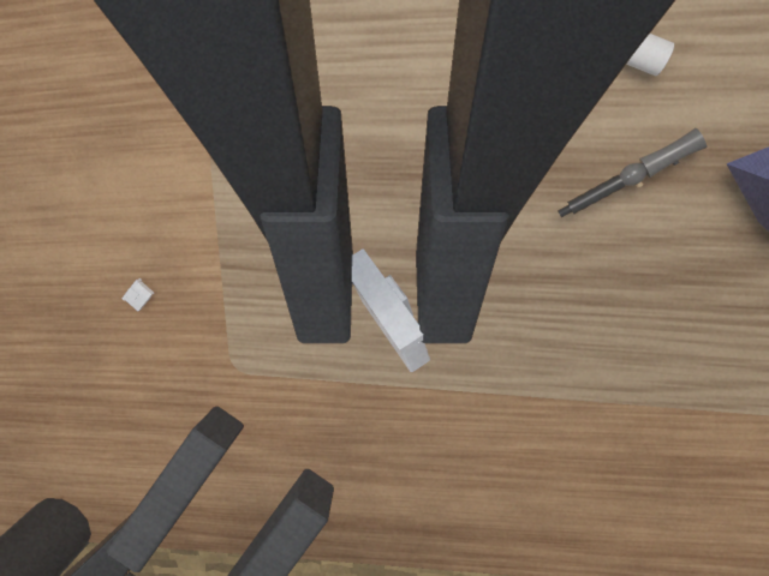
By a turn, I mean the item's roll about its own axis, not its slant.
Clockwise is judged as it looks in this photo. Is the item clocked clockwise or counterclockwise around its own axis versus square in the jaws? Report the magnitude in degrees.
Counterclockwise, 32 degrees

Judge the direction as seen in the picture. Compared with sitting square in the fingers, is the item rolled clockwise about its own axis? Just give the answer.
No
